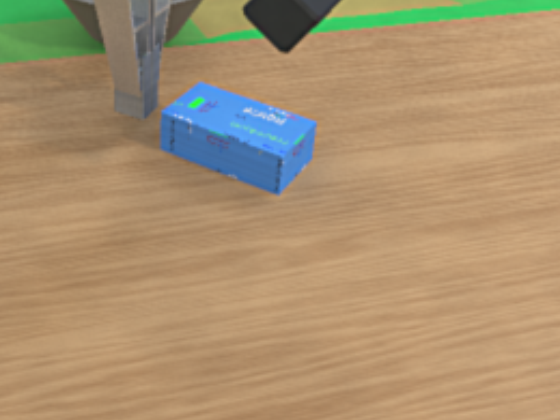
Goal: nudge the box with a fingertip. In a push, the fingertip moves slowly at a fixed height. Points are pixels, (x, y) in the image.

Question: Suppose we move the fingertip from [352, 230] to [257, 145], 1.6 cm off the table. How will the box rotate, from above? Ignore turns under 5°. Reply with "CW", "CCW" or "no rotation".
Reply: no rotation
